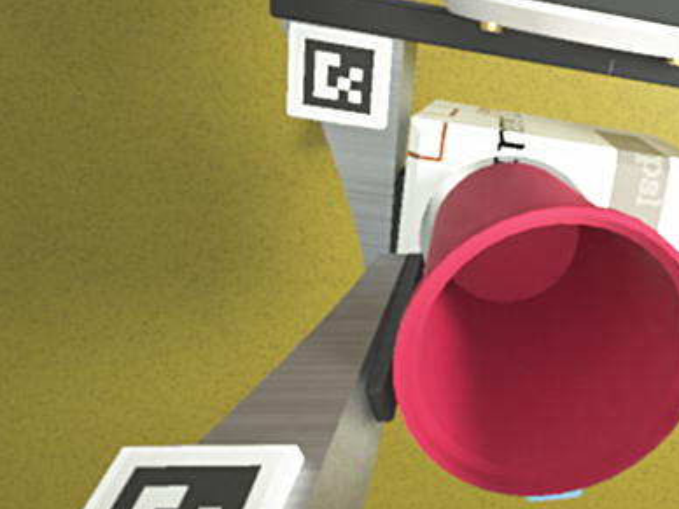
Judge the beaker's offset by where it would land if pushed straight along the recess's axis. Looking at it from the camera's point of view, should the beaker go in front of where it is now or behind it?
behind

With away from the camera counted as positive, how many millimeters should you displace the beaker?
3.1 mm

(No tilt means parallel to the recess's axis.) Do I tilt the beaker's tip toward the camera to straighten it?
No.

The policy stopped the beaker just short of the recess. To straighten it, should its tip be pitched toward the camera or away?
Its tip should be pitched away from the camera.

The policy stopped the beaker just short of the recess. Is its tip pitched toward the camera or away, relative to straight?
Its tip is pitched toward the camera.

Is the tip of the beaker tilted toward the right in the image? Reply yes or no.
no

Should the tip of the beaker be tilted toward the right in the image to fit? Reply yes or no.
yes

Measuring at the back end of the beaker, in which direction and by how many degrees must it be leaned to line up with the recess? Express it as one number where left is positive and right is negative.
+7°
